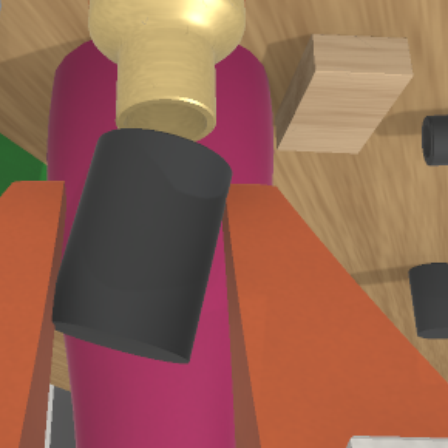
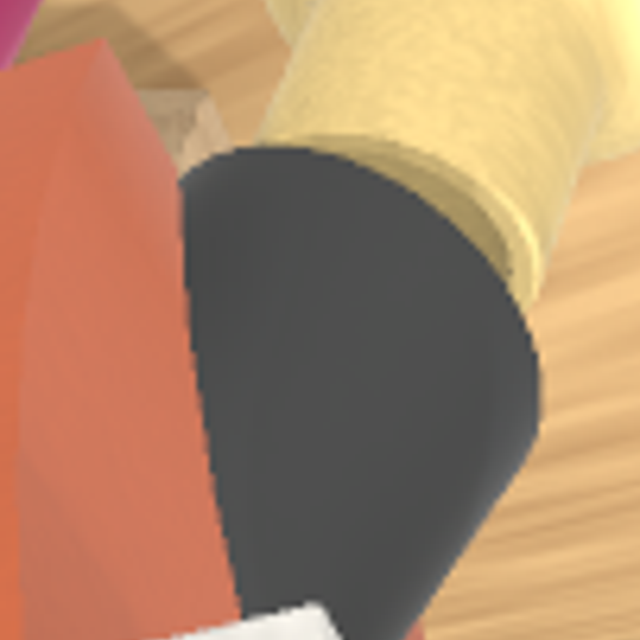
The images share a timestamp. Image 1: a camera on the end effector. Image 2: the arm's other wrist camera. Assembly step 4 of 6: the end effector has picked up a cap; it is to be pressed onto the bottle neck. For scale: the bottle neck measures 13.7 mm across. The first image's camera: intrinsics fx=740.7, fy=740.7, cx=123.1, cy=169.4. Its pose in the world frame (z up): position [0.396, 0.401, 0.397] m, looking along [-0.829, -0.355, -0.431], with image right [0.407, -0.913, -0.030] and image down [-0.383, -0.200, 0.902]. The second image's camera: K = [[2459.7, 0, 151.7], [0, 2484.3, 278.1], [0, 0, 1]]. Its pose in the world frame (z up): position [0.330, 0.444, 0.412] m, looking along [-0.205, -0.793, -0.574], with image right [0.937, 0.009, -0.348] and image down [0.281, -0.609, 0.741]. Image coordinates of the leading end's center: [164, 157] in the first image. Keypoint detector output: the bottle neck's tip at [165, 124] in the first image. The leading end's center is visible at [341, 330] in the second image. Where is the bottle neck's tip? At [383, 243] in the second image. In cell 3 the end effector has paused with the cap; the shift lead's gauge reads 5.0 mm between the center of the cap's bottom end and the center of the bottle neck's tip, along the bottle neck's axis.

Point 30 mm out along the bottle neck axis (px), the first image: [164, 345]
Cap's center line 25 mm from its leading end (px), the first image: [116, 342]
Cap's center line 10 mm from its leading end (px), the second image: [222, 480]
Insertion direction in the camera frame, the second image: [0.35, -0.74, 0.57]
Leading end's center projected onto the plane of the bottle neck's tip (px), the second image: [377, 241]
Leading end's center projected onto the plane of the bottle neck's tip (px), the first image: [164, 125]
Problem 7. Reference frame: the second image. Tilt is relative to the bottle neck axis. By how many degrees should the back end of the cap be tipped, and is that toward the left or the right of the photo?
12°, toward the right.
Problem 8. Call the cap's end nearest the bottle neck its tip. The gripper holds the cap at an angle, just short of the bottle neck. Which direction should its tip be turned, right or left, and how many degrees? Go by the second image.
Left, 12 degrees
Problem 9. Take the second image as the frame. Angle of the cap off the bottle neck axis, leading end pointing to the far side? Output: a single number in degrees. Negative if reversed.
8
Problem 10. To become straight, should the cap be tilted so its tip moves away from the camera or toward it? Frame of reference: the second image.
It should be tilted so its tip moves toward the camera.
